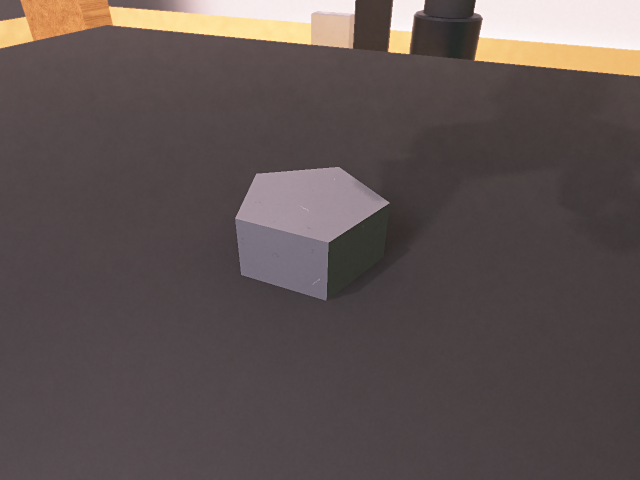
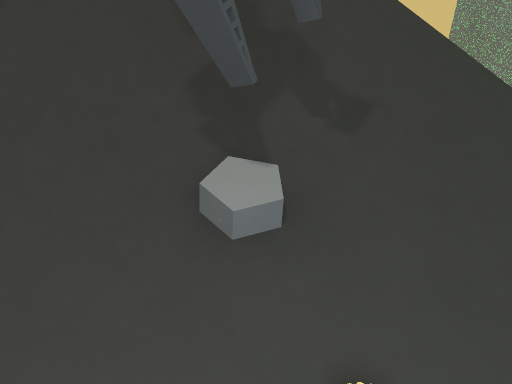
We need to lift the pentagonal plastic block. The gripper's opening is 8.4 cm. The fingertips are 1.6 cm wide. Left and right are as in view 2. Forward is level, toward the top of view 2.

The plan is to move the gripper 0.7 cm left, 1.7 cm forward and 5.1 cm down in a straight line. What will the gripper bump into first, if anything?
Nothing
